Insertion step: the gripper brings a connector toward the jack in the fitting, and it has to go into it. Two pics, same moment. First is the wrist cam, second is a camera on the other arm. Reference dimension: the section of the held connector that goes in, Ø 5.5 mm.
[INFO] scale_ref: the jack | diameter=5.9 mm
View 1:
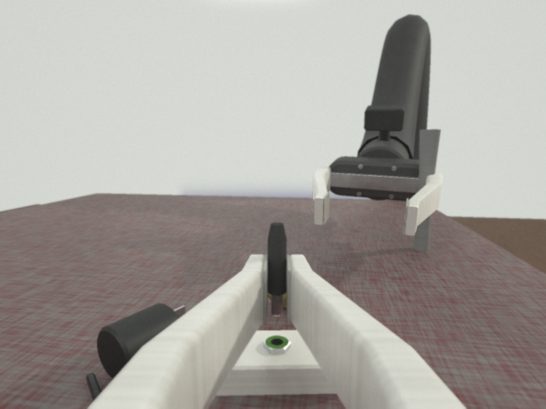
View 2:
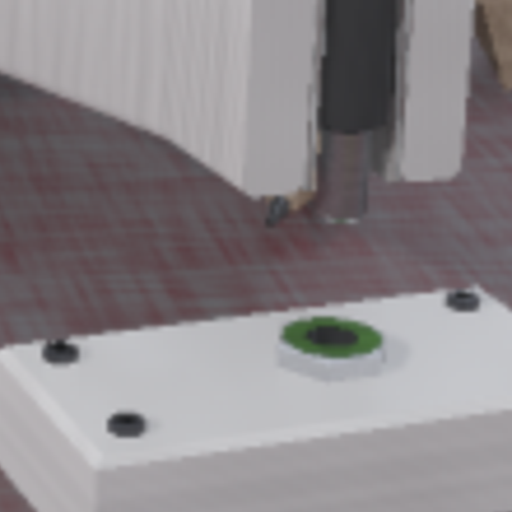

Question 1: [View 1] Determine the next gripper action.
It's lined up and straight, so slide it straight in.
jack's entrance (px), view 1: [277, 341]
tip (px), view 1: [277, 314]
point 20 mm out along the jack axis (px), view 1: [277, 301]
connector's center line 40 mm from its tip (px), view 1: [277, 228]
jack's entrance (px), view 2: [331, 337]
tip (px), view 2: [339, 217]
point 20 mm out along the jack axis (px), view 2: [343, 160]
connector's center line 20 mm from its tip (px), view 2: [351, 35]
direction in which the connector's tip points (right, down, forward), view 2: [-0.03, 0.95, 0.32]
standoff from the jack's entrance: 13.7 mm
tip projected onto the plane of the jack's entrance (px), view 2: [332, 337]
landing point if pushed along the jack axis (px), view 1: [277, 341]
